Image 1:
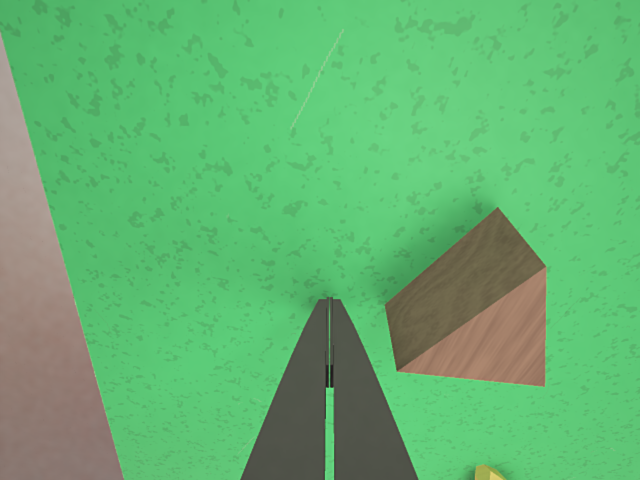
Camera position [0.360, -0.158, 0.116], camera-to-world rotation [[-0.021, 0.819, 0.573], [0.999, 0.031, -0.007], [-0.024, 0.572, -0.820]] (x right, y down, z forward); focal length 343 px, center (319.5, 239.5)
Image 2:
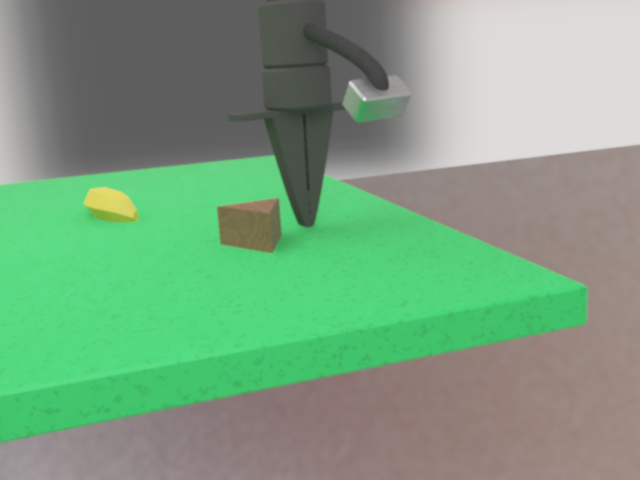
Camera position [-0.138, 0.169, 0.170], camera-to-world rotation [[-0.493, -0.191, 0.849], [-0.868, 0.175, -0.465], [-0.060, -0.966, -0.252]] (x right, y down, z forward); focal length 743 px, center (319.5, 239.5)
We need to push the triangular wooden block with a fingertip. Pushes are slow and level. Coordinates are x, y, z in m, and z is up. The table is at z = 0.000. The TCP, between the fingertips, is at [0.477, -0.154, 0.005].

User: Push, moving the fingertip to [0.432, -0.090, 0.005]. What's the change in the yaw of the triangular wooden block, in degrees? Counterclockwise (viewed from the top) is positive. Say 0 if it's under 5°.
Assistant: -14

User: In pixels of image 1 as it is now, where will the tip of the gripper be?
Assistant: [500, 231]

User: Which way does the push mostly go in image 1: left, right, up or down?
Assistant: right

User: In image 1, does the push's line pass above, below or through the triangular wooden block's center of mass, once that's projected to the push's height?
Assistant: Above it

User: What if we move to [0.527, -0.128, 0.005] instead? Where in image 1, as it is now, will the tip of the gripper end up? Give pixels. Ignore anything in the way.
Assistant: [372, 375]

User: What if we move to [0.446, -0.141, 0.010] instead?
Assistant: [363, 265]

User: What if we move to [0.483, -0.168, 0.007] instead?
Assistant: [298, 321]

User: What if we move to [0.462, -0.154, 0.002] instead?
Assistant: [330, 280]
